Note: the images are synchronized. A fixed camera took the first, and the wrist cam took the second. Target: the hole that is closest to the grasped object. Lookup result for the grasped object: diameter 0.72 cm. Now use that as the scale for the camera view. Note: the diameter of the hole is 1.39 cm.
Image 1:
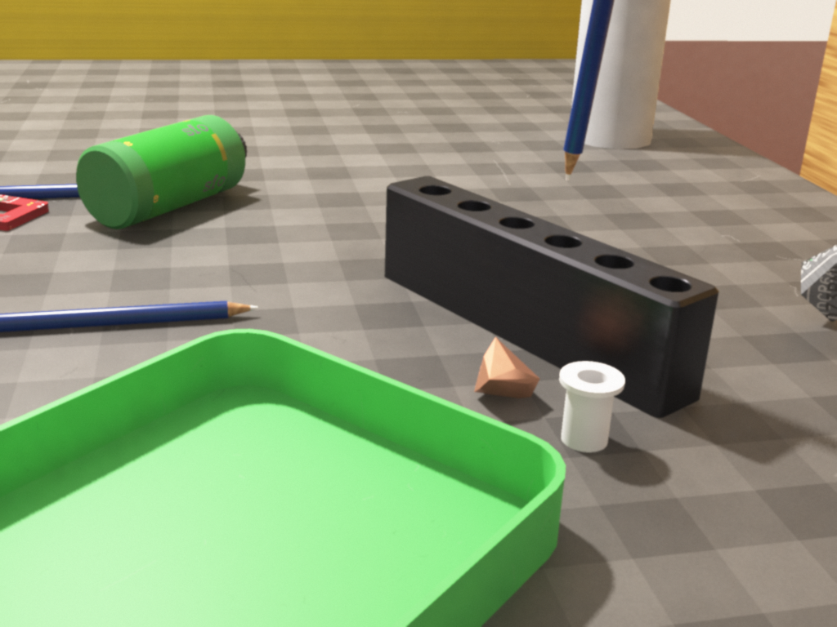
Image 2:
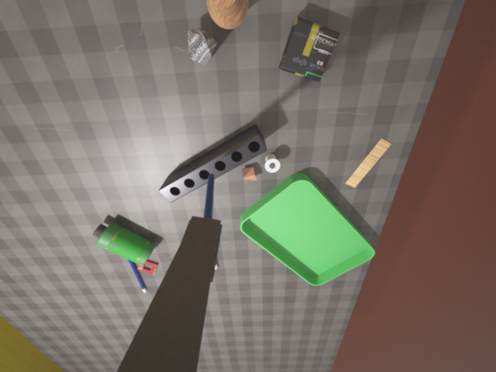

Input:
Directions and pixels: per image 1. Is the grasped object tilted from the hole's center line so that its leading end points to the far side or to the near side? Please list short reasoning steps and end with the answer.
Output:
If it were straight, the grasped object would be seen about 73° from end-on
It's seen about 69° from end-on
Its tail end leans 73 - 69 = 4° to the near side, so its leading end points to the far side
So: Far side
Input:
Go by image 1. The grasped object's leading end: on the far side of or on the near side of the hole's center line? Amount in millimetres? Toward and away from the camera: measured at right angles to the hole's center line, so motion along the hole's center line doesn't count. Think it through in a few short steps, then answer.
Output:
Image 1: leading end at [566, 181], hole at [563, 241]
Image 2: leading end at [211, 172], hole at [220, 166]
Let g be the gap along the axis, d the offset away from image 1's camera, and s the offset to the right in image 1
s ≈ -1.0 mm
In image 1 it looks 22.3 mm out along the axis: 0.94 g + 0.34 d = 22.3
In image 2 it looks -8.0 mm across the axis (right is positive): -1.0 d + 0.06 s = -8.0
Solving: g = 20.9 mm, d = 7.9 mm
So: Far side, 7.9 mm
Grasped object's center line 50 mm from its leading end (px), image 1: [594, 48]
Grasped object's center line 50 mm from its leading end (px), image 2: [210, 192]
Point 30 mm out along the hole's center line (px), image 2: [217, 177]
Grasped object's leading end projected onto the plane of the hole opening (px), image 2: [213, 164]
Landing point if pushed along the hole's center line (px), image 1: [561, 233]
